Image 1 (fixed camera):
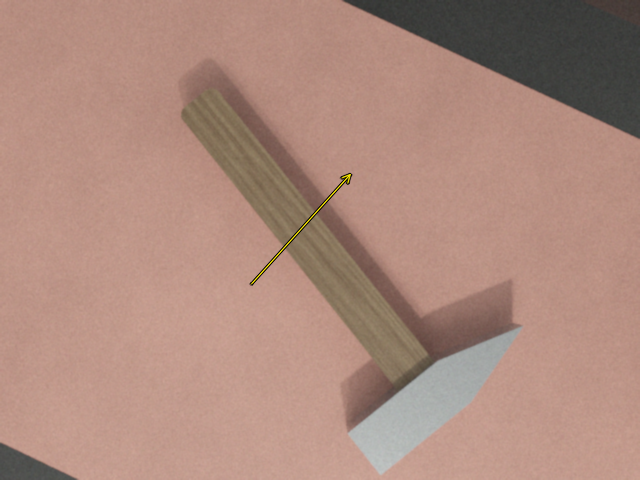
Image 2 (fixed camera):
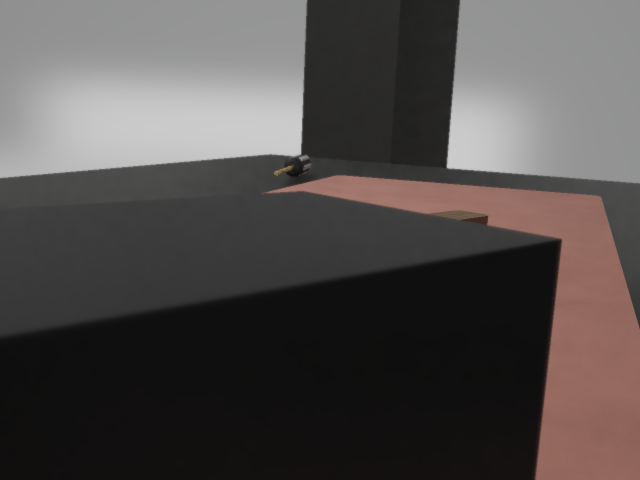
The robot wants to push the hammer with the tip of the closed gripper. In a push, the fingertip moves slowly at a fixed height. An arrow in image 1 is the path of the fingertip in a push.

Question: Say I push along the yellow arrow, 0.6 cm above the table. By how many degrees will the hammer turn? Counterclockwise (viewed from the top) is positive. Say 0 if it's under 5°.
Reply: -30
